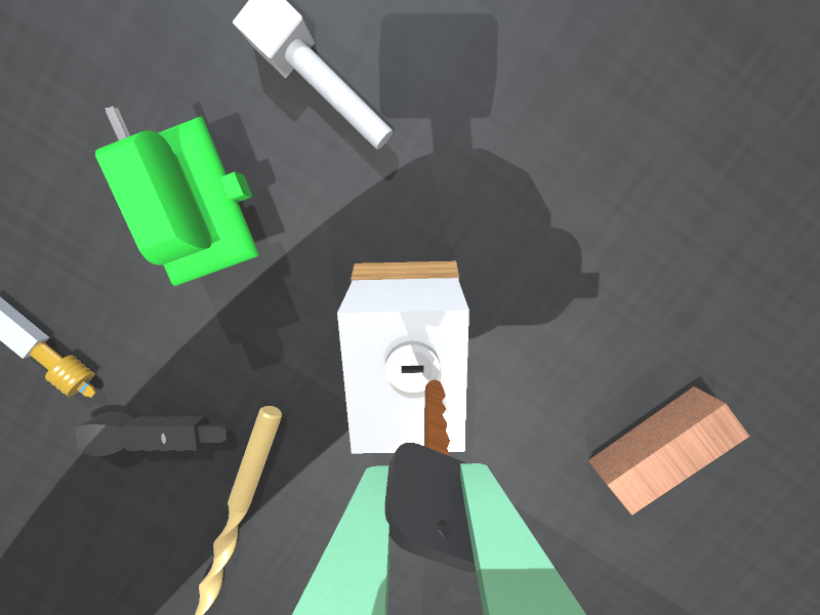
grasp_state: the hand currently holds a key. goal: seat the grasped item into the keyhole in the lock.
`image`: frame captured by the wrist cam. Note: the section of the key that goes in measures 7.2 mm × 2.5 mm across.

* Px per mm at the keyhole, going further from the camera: 2.6
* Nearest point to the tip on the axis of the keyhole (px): [412, 369]

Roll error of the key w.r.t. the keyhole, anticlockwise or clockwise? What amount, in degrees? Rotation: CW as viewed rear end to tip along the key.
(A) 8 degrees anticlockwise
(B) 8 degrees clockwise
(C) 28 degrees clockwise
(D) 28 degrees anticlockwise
C
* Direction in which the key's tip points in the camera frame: [0.04, -0.45, 0.89]

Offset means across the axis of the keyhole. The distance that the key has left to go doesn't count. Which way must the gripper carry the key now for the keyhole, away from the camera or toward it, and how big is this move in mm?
Toward the camera, 5.7 mm.

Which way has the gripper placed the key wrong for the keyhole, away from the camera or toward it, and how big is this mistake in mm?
Away from the camera, 5.7 mm.

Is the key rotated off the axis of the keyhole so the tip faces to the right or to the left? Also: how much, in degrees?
2 degrees right

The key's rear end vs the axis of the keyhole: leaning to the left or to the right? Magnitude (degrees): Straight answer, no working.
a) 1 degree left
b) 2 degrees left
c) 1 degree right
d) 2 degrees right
b
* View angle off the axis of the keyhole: 30 degrees
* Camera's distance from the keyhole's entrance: 13.3 cm

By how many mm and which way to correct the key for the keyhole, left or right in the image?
7.6 mm left
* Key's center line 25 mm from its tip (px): [437, 438]

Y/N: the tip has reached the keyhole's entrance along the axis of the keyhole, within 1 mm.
Yes
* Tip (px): [435, 383]
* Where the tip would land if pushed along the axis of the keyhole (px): [435, 382]

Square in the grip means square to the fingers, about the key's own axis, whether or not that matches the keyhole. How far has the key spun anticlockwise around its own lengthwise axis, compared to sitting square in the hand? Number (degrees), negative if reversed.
-28
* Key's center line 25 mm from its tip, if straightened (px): [440, 431]

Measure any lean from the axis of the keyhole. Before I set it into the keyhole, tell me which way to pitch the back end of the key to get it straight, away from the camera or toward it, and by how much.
Toward the camera by 5°

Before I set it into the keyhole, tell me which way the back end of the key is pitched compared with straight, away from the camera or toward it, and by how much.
Away from the camera by 5°
